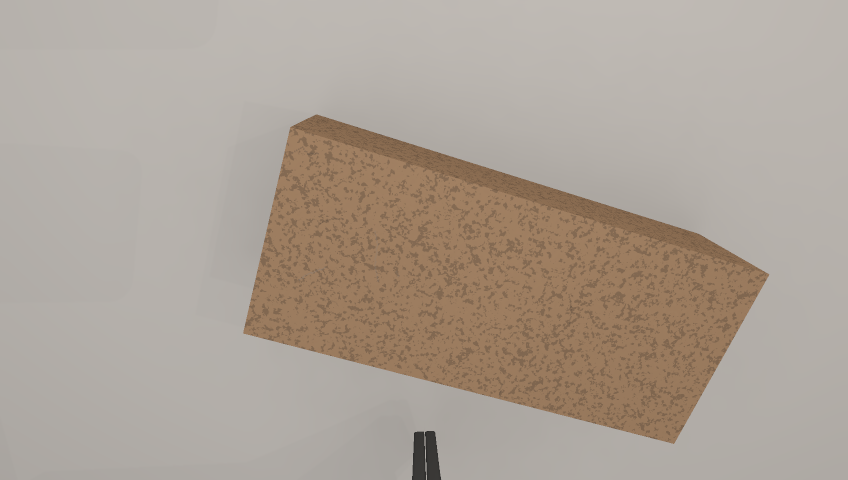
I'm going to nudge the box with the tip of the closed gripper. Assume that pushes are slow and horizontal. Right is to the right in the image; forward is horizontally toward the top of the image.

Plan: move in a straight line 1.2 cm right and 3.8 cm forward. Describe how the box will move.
It slides along with almost no turn.
